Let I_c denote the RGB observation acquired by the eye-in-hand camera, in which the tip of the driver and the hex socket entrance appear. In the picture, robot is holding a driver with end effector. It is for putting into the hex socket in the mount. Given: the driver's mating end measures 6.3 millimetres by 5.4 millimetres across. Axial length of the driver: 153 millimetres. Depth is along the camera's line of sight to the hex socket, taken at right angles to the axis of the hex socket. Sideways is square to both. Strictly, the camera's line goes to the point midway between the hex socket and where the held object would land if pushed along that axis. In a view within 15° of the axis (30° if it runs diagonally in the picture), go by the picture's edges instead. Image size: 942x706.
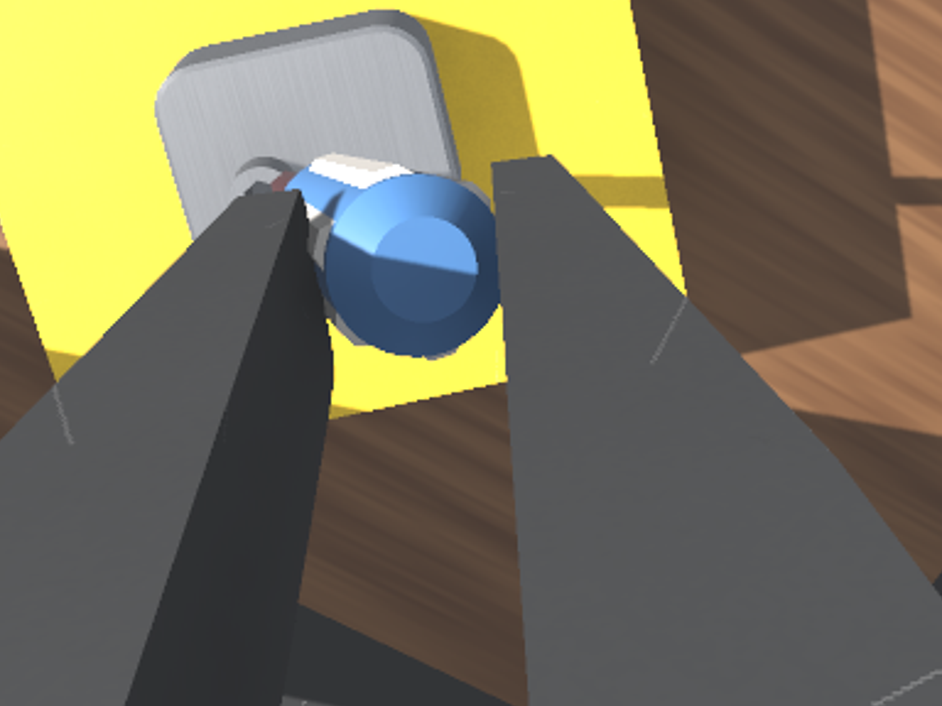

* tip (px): (288, 188)
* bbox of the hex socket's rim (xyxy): [244, 180, 280, 215]
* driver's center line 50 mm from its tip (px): (311, 202)
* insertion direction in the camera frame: [-0.07, -0.32, 0.94]
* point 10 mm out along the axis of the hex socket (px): (255, 216)
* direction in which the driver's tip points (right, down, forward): [-0.25, -0.05, 0.97]
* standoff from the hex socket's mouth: 7 mm
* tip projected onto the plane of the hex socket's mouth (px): (292, 176)
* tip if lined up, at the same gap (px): (257, 211)
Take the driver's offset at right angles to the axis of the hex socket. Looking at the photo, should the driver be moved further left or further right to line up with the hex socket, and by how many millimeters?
Further left, 4 mm
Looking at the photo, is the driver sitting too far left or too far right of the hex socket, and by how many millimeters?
Too far right, 4 mm
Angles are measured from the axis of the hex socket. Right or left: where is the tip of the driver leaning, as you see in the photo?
left
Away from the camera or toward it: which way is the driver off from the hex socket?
toward
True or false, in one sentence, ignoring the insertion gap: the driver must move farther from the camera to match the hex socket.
True, it must move farther from the camera.
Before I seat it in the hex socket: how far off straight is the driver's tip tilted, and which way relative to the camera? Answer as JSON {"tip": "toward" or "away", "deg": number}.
{"tip": "away", "deg": 18.0}
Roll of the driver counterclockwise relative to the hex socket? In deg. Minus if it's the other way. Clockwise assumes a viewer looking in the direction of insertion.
-4.7
